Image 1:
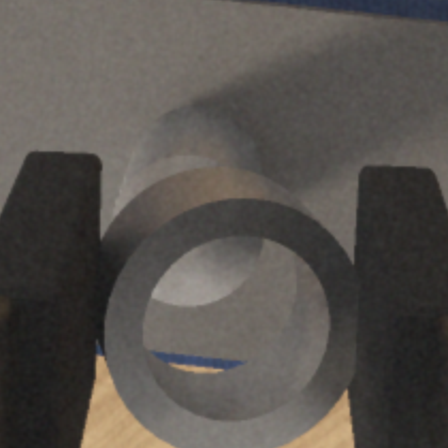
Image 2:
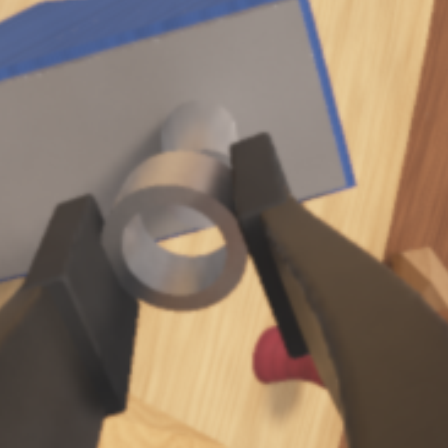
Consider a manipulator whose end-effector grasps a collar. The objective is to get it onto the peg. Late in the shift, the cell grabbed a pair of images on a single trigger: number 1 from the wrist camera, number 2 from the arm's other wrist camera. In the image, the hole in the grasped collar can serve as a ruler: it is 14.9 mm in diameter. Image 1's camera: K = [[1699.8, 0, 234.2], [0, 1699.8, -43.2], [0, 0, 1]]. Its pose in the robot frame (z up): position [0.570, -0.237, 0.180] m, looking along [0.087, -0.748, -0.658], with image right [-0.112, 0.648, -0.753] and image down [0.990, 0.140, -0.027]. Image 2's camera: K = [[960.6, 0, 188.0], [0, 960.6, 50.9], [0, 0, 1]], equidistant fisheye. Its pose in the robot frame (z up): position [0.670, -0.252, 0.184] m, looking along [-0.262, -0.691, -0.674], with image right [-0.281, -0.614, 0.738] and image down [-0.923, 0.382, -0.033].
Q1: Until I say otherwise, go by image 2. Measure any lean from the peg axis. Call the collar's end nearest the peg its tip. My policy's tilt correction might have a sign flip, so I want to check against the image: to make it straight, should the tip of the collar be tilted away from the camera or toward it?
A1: The tip should be tilted away from the camera.

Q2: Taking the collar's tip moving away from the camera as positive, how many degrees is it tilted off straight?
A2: -3°

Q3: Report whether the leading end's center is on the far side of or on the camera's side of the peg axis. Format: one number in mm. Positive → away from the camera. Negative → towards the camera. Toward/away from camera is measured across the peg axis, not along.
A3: -1

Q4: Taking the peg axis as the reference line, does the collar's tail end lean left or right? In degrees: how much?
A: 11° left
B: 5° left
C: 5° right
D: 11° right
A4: A

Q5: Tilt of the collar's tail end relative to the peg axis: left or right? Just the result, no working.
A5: Left

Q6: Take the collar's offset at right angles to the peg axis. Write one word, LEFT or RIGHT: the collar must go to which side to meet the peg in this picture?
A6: RIGHT

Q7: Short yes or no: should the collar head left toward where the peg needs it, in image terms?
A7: No
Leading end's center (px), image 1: x=210, y=287
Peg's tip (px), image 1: x=187, y=231
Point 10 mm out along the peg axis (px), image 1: x=183, y=260
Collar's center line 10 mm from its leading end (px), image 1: x=233, y=324
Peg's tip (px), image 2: x=204, y=189
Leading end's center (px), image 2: x=187, y=213
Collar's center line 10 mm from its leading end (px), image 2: x=175, y=246
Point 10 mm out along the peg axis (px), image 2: x=206, y=216
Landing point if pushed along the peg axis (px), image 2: x=185, y=184
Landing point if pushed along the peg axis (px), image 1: x=213, y=253

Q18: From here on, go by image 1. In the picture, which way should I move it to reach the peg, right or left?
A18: left

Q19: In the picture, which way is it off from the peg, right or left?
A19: right

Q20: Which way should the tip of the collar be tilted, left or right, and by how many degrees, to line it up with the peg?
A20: Right, 12 degrees

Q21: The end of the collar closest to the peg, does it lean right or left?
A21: It leans left.
